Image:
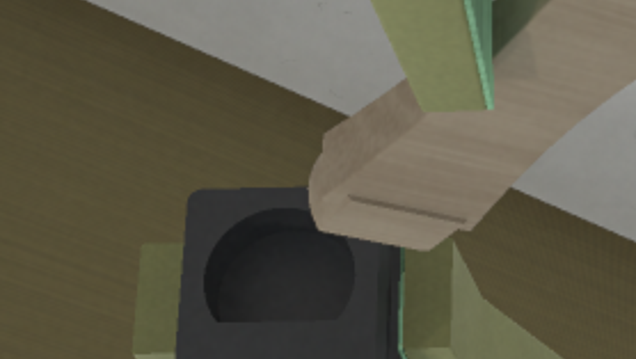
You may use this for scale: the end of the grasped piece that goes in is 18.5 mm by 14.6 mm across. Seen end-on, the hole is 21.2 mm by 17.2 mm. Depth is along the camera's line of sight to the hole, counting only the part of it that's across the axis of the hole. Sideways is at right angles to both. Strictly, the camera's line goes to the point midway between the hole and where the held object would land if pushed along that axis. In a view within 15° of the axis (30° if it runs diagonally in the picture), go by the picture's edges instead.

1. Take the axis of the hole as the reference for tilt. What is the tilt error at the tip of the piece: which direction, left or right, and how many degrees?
Left, 29°
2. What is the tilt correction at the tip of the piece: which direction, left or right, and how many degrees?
Right, 29°
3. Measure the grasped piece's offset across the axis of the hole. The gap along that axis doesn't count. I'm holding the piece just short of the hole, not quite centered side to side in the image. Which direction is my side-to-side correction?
Leftward.
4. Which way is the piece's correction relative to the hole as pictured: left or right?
Left
